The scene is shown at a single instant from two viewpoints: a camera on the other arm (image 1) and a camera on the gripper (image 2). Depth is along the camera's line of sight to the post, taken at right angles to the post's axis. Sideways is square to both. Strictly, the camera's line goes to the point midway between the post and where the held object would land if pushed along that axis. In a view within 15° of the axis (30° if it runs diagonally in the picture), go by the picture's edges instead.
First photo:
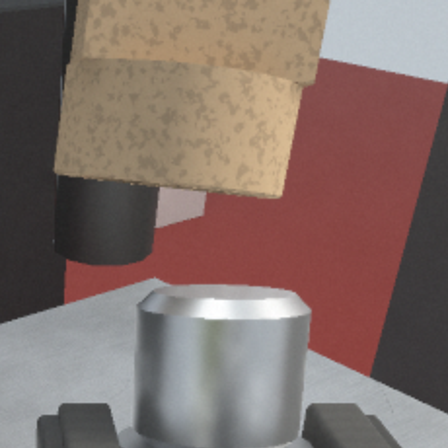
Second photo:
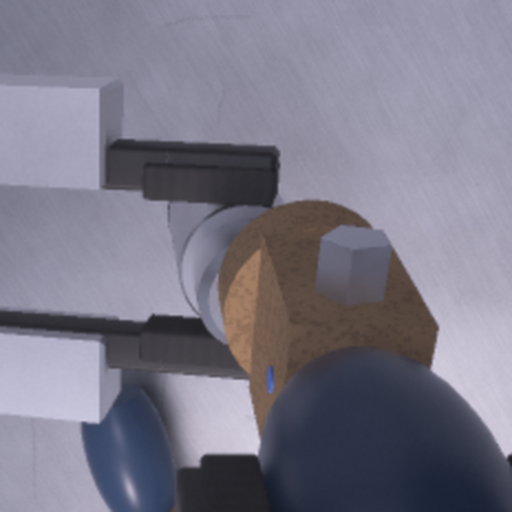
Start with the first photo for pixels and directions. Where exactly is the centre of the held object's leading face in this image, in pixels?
(165,185)

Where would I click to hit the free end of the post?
(223,291)

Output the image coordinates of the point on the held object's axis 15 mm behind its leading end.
(184,62)

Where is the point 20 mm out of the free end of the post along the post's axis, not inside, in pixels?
(235,126)

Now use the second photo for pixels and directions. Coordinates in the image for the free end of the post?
(256,299)

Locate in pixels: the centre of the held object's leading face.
(302,282)

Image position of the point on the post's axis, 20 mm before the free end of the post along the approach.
(270,334)

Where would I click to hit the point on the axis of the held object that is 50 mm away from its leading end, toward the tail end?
(355,429)

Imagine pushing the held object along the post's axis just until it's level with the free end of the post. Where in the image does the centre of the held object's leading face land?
(291,262)

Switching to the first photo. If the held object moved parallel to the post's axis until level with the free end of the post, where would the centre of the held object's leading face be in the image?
(160,286)

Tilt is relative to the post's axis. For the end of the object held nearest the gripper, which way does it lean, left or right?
right

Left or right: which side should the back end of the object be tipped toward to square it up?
Left

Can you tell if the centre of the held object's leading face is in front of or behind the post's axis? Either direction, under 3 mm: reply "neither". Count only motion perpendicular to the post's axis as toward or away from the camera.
Behind

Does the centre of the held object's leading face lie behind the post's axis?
Yes
